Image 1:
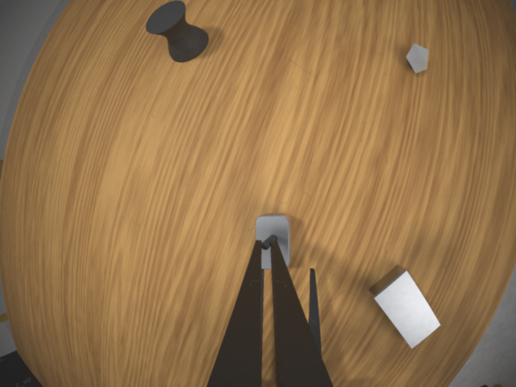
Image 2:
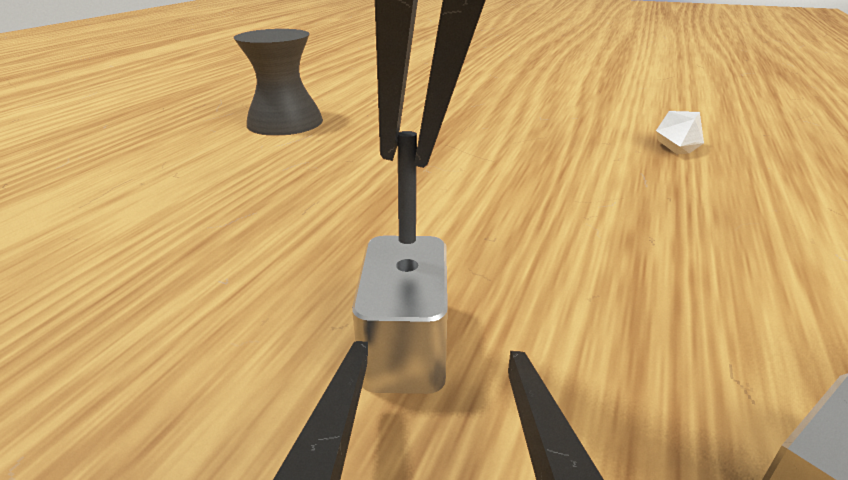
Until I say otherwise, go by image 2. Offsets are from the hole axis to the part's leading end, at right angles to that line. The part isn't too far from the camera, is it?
Yes, it is.
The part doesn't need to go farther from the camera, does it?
No, it doesn't.
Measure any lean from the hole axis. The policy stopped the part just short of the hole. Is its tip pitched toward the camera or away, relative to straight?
Its tip is pitched toward the camera.
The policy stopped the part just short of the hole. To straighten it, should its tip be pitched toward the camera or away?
Its tip should be pitched away from the camera.
